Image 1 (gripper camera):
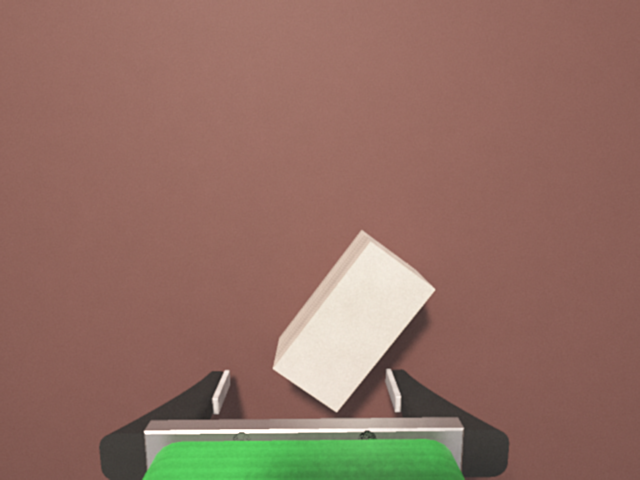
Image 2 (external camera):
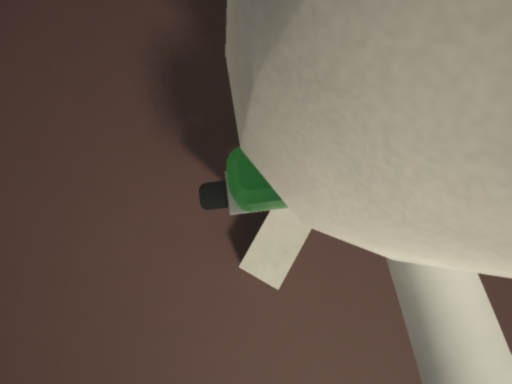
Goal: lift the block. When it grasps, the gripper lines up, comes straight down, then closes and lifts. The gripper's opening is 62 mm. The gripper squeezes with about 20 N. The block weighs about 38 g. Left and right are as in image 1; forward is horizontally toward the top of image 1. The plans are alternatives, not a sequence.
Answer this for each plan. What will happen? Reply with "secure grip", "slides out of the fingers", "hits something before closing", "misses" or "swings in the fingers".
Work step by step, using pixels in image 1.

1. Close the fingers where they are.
Open fingertips: (230, 377) and (385, 375)
Their height above the table: 6 mm
Way in: clear.
The fingers overlap it by 21 mm from their tips.
They meet a corner or a slope.
That's too steep for friction to hold.
Answer: slides out of the fingers

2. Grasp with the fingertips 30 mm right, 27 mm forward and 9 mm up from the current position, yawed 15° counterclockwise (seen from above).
Open fingertips: (308, 339) and (471, 296)
Their height above the table: 15 mm
Way in: a finger hits the block at (306, 361).
Answer: hits something before closing
